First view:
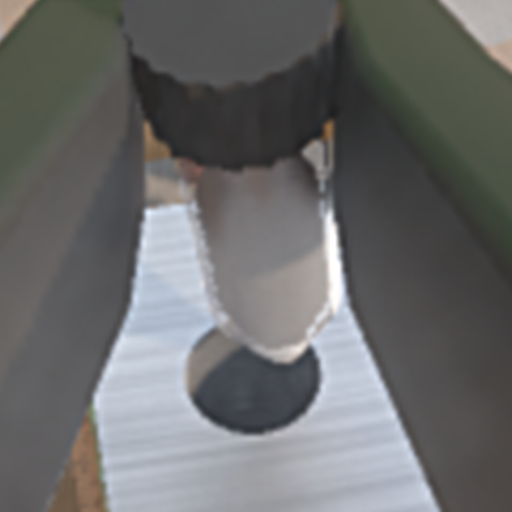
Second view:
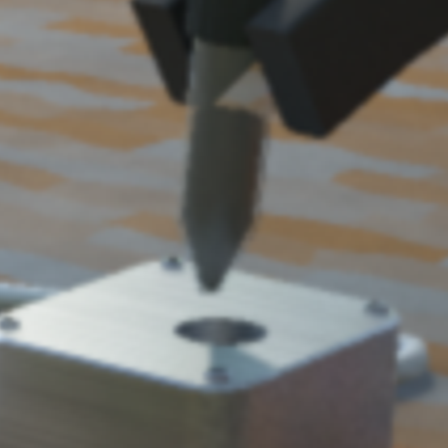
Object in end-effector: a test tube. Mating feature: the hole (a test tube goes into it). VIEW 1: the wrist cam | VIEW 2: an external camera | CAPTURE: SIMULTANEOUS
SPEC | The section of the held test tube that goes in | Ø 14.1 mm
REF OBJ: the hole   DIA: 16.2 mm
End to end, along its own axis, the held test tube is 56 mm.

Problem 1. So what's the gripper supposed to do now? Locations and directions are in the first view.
Tilt the test tube's upper end 5.7 degrees right, pivoting on its lower end. Move the test tube 3.4 mm left. Then guide it straight in.
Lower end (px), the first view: (283,350)
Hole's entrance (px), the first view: (252,374)
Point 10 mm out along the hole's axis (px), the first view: (252,331)
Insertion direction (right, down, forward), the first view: [0.02, 0.72, 0.69]
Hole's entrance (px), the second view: (220,331)
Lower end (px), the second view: (208,292)
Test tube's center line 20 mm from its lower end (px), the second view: (221,181)
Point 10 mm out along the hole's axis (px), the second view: (222,275)
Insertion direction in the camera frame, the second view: [0.00, 0.94, 0.35]
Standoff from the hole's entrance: 6.0 mm
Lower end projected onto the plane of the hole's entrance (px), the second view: (207,326)
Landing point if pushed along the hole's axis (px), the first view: (282,375)
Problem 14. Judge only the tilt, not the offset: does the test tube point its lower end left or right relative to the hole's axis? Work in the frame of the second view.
Left
